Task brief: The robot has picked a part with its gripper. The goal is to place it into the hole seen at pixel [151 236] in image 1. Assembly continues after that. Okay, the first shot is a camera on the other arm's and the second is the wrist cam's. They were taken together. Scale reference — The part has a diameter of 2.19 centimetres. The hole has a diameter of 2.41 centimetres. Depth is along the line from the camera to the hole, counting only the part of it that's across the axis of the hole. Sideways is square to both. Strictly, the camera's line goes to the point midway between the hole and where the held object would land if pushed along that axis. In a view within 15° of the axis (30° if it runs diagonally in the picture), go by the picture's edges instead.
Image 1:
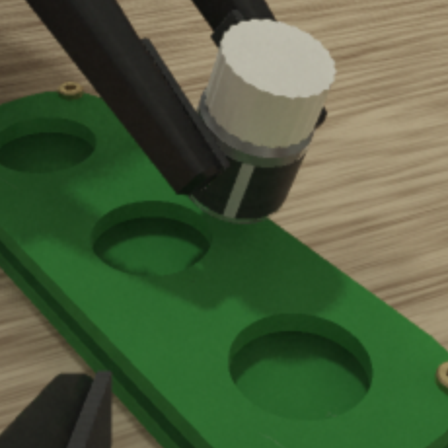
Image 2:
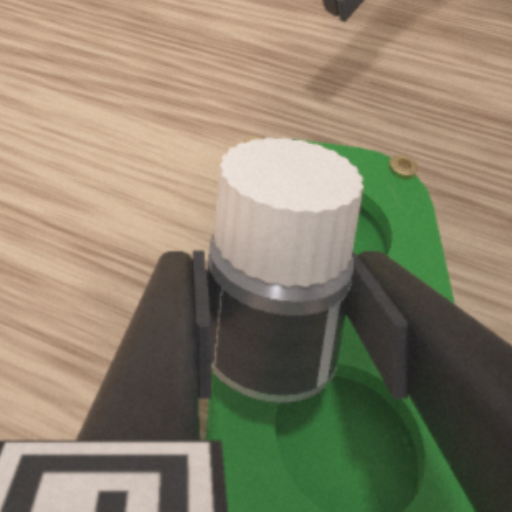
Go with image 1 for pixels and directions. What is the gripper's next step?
Tilt the part's rear end 12 deg left and 13 deg farther from the camera, pivoting on its lower end. Move the part 15 mm left and 4 mm closer to the camera. Then push it straight in.
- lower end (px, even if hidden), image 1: [230, 186]
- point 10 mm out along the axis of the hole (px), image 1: [151, 194]
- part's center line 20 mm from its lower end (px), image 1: [257, 114]
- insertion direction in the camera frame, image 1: [-0.03, 0.88, 0.47]
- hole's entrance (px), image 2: [349, 436]
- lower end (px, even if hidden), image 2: [267, 355]
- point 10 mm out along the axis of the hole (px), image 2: [362, 406]
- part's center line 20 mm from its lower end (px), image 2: [280, 252]
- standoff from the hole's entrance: 9 mm
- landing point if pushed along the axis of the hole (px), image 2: [260, 384]
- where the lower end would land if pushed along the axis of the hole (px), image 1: [228, 225]
